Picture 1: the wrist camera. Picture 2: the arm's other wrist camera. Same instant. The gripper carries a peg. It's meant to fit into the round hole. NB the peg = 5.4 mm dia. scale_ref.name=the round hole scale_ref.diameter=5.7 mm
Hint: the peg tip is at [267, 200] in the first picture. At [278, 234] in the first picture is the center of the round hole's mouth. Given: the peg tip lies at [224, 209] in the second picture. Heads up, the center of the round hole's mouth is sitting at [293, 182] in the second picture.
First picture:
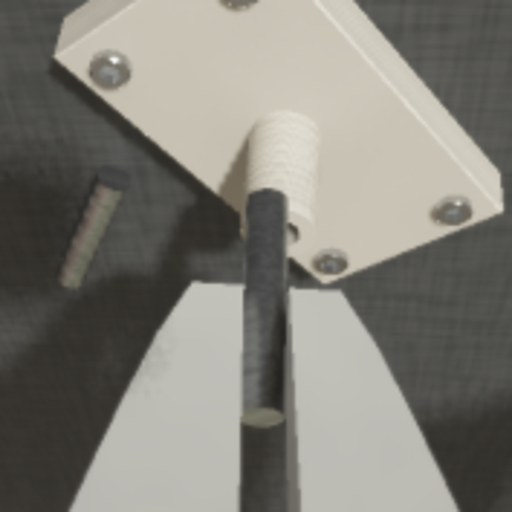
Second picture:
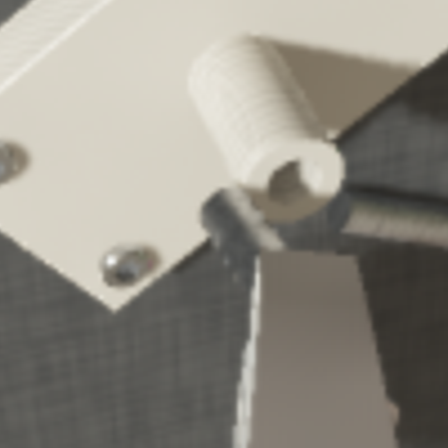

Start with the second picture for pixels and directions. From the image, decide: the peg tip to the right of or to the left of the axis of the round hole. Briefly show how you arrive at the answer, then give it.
Leading end at [224, 209], round hole at [293, 182]
Gap along the axis ≈ 0.4 mm
Pushed straight in, it lands at [223, 206]
Its miss has a component of 74.0 px left
Scale that way ≈ 10.44 px/mm
Offset = 74.0 / 10.44 = 7.1 mm
Final answer: left
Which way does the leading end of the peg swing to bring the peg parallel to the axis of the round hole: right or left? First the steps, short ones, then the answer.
Leading end at [224, 209]
10 mm back along its center line: [268, 275]
If it were straight, that would be at [259, 279]
The difference has a component of 10.9 px right
At about 11.02 px/mm, that's 10.9 / 11.02 = 1.0 mm
Its back end leans asin(1.0 / 10) = 6° that way, so its leading end points left
Final answer: right
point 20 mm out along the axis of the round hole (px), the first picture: [270, 361]
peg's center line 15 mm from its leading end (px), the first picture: [264, 303]
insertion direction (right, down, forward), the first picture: [0.07, -0.83, 0.56]
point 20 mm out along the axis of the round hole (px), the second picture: [372, 325]
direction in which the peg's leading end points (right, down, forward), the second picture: [-0.43, -0.60, 0.67]
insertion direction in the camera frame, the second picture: [-0.34, -0.64, 0.69]
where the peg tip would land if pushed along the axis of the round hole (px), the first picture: [268, 198]
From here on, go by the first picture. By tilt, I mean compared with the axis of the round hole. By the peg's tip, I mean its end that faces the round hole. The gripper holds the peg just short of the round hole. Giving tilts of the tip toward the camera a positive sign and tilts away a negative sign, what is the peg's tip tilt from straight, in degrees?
+5°
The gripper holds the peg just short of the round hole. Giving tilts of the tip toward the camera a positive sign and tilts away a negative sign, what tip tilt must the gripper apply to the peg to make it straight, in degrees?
-5°
